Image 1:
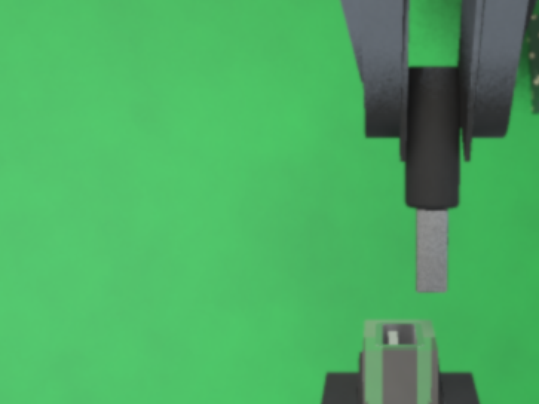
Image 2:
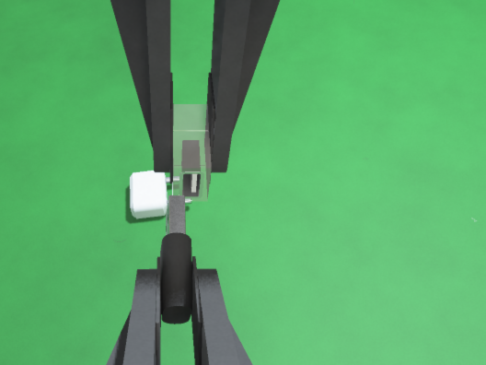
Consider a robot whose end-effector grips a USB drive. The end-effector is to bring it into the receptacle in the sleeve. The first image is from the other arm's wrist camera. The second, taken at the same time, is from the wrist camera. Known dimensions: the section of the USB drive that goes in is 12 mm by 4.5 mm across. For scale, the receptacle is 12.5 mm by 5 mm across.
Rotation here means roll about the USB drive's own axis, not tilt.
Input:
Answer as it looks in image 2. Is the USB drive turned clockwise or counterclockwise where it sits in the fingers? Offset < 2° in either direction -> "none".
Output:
clockwise
